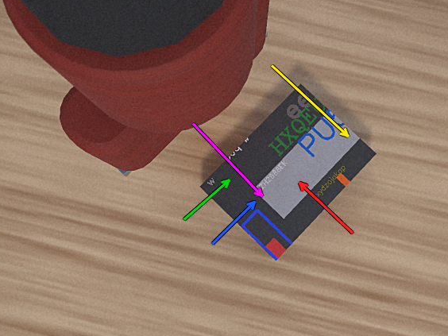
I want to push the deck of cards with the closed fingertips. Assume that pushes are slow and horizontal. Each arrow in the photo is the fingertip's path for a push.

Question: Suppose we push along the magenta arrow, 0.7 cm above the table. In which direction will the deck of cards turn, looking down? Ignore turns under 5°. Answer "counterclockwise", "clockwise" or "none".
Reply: counterclockwise
